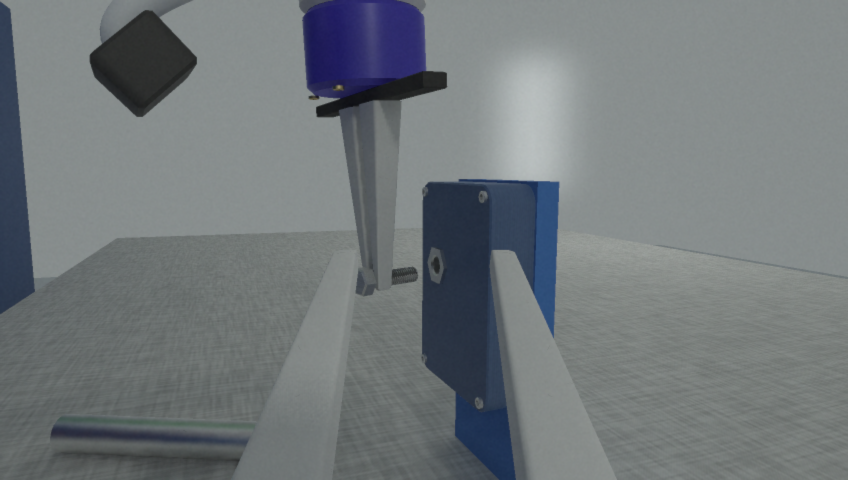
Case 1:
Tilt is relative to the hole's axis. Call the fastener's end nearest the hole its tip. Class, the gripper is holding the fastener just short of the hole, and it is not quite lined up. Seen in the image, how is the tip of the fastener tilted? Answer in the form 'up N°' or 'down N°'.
up 3°

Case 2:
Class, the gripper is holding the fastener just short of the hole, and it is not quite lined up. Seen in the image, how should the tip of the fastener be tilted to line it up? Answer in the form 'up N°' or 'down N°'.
down 3°

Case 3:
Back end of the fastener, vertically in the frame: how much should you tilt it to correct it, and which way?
3°, up

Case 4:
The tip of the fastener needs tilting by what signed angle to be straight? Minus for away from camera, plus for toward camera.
+16°

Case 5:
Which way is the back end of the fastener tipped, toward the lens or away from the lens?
Toward the lens

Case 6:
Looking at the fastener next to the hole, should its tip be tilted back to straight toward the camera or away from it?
Its tip should be tilted back toward the camera.

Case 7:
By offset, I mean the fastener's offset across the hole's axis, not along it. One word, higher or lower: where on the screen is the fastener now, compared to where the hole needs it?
lower
